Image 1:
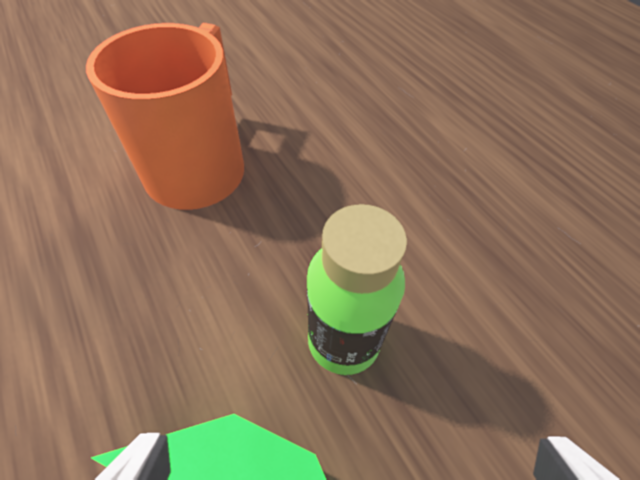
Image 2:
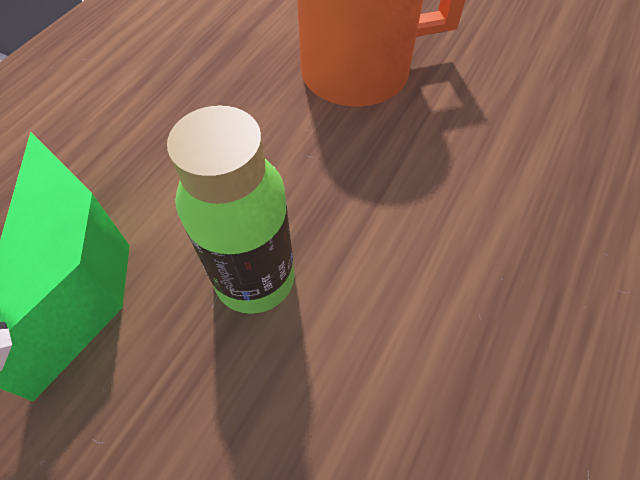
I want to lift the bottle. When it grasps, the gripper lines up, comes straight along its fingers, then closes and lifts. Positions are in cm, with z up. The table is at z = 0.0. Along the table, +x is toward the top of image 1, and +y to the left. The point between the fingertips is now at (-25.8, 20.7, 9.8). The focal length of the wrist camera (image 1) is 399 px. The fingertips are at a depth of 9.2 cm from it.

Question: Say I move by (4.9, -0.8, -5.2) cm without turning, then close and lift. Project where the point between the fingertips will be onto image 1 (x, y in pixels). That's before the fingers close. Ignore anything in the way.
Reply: (355, 333)

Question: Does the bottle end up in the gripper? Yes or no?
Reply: No

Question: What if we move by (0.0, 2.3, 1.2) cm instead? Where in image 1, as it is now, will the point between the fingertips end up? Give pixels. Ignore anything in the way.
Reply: (249, 446)

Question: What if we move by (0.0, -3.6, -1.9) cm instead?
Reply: (481, 463)

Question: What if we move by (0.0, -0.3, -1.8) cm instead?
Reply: (357, 462)

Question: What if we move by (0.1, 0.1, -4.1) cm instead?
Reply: (339, 467)
